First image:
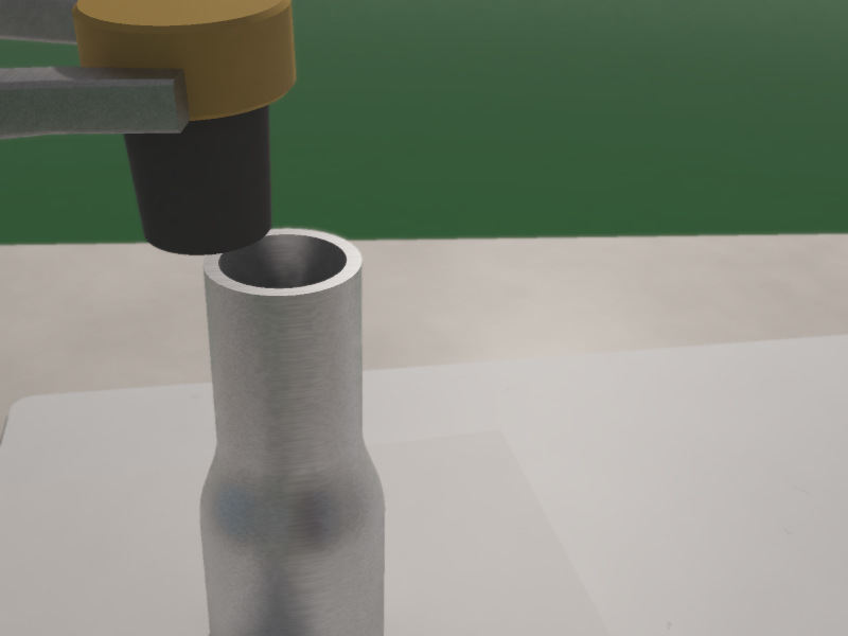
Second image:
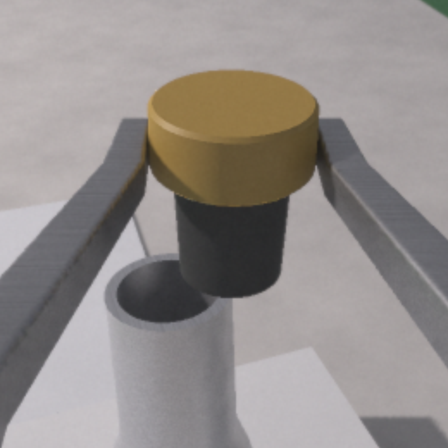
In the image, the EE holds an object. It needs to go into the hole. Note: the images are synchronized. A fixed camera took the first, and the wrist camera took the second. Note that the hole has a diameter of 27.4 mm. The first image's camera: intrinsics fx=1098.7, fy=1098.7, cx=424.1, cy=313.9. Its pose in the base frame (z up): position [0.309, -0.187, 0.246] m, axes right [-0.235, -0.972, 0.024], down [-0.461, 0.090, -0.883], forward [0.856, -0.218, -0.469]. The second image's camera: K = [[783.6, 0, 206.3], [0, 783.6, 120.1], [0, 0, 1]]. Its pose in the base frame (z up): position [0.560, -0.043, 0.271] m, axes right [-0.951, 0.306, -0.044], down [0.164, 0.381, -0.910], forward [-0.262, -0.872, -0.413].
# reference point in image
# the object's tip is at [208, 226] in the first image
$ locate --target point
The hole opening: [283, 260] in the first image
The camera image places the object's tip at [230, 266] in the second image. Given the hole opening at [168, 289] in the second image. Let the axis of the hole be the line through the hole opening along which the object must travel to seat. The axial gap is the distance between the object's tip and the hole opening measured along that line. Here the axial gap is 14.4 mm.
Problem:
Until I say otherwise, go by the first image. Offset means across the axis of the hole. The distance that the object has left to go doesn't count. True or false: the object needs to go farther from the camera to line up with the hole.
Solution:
True
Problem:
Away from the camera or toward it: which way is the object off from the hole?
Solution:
toward
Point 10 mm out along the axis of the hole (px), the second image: [165, 257]
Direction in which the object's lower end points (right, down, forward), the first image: [0.00, 0.86, 0.51]
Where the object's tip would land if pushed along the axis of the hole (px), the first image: [213, 292]
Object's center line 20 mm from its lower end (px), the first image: [197, 129]
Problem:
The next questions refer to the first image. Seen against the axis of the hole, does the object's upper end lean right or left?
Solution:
Left
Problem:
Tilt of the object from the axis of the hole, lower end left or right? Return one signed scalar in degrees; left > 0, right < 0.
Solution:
-2
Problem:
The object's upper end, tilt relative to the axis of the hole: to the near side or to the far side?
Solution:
Near side
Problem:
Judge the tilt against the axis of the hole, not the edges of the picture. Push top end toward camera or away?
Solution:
away
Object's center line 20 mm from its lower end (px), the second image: [231, 195]
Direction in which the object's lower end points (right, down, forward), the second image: [0.00, 0.90, 0.43]
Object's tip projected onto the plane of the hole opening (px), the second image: [232, 313]
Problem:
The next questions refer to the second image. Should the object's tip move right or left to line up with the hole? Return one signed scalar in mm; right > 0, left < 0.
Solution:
-16.2
